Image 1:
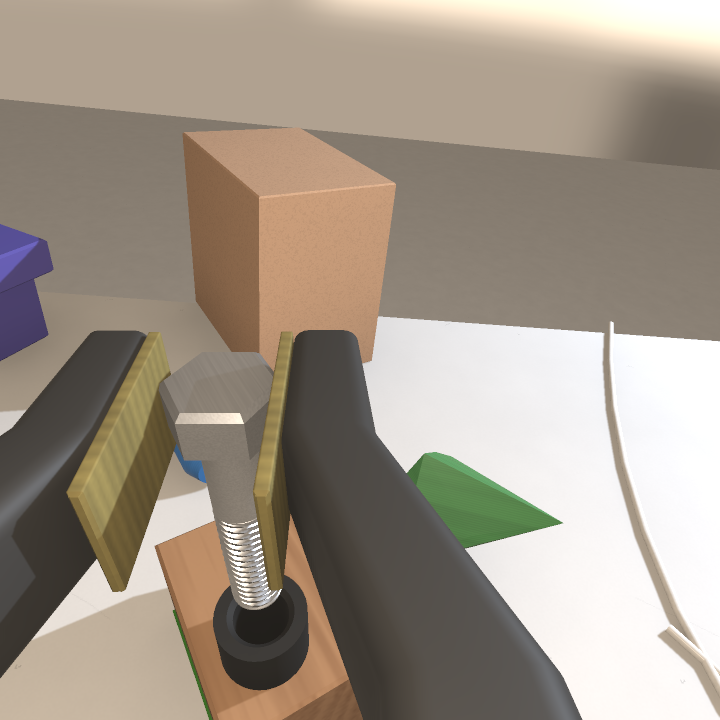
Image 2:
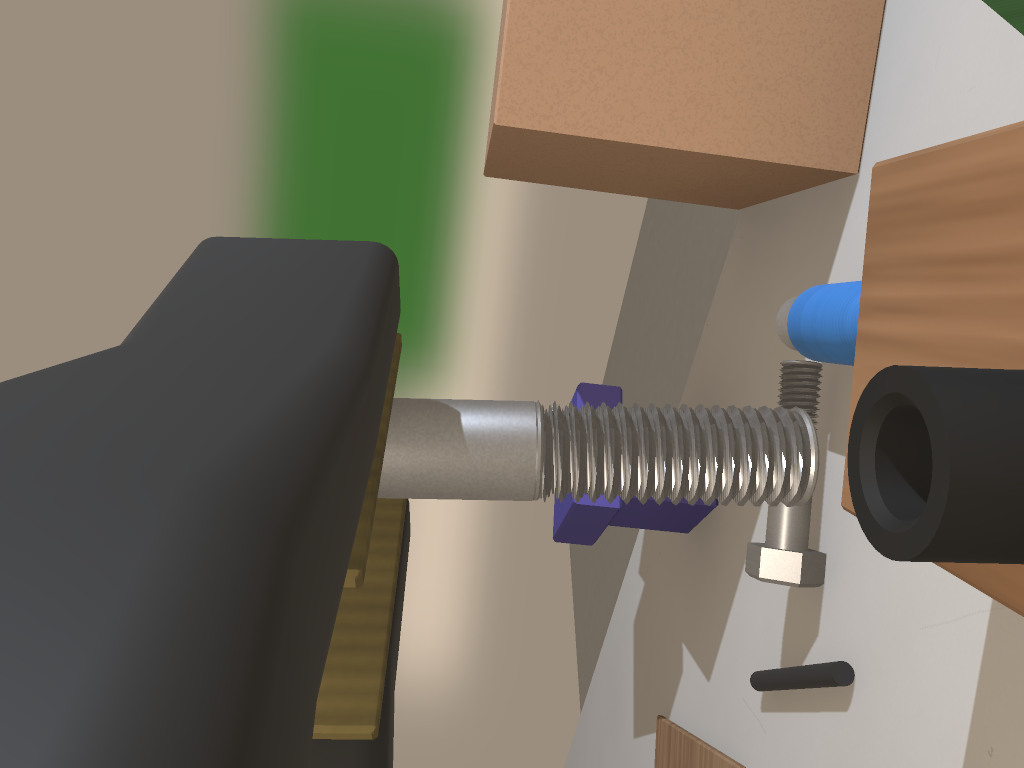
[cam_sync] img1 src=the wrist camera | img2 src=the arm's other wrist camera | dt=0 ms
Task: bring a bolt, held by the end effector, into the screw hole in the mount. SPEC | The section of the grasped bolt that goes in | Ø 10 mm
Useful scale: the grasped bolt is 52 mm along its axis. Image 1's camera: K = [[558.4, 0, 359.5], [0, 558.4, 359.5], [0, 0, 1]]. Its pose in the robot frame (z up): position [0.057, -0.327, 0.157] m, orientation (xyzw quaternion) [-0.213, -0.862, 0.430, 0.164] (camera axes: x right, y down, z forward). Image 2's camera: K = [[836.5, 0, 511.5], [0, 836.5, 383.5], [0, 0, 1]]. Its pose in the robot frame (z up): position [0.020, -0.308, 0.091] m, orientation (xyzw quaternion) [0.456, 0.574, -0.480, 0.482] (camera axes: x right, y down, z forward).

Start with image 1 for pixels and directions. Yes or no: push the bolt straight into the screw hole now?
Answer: Yes. It's lined up and straight, so slide it straight in.
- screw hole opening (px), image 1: (260, 613)
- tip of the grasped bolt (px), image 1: (257, 587)
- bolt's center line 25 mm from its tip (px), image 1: (242, 505)
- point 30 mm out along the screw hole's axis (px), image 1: (247, 524)
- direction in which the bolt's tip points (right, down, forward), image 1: [-0.01, 0.80, 0.60]
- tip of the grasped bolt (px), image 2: (800, 456)
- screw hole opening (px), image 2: (892, 462)
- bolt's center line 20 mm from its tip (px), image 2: (598, 452)
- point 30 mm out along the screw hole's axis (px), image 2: (592, 452)
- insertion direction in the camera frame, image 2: [1.00, 0.04, 0.06]
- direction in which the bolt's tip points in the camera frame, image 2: [1.00, 0.02, 0.04]
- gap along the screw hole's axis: 9.2 mm
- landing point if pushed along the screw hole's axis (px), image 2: (891, 459)
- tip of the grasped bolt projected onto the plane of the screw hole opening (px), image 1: (261, 611)
